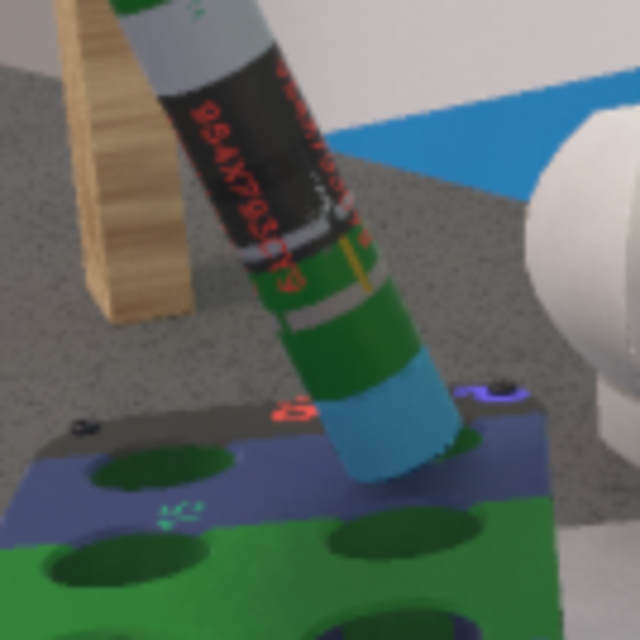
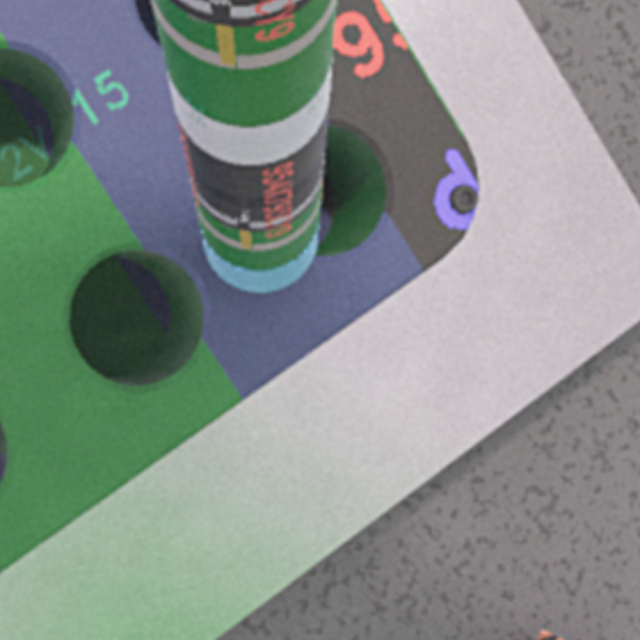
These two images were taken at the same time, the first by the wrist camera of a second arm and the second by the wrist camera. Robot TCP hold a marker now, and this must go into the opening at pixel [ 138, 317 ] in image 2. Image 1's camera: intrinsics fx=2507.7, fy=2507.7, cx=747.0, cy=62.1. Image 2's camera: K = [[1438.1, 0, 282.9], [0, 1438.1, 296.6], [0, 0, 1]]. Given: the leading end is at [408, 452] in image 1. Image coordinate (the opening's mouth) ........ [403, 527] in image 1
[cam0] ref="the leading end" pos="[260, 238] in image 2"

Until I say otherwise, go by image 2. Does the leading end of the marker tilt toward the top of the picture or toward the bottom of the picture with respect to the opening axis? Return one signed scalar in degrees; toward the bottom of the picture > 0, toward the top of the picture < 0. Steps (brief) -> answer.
Leading end at [260, 238]
50 mm back along its center line: [251, 103]
If it were straight, that would be at [388, 214]
The difference has a component of 110.1 px toward the top of the picture
At about 10.18 px/mm, that's 110.1 / 10.18 = 10.8 mm
Its tail end leans asin(10.8 / 50) = 12° that way, so its leading end points toward the bottom of the picture
Answer: 12

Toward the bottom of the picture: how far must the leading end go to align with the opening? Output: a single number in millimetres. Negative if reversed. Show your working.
Leading end at [260, 238], opening at [138, 317]
Gap along the axis ≈ 2.4 mm
Pushed straight in, it lands at [256, 239]
Its miss has a component of 79.0 px toward the top of the picture
Scale that way ≈ 7.58 px/mm
Offset = 79.0 / 7.58 = 10.4 mm
Answer: 10.4

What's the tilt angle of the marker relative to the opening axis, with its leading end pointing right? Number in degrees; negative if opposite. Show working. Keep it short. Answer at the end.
Leading end at [260, 238]
50 mm back along its center line: [251, 103]
If it were straight, that would be at [388, 214]
The difference has a component of 128.1 px left
At about 9.75 px/mm, that's 128.1 / 9.75 = 13.1 mm
Its tail end leans asin(13.1 / 50) = 15° that way, so its leading end points right
Answer: 15

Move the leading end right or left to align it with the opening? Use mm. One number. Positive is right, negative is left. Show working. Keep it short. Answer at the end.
Leading end at [260, 238], opening at [138, 317]
Gap along the axis ≈ 2.4 mm
Pushed straight in, it lands at [256, 239]
Its miss has a component of 117.6 px right
Scale that way ≈ 7.42 px/mm
Offset = 117.6 / 7.42 = 15.8 mm
Answer: -15.8
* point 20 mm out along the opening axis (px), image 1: [387, 359]
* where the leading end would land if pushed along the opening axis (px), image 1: [409, 471]
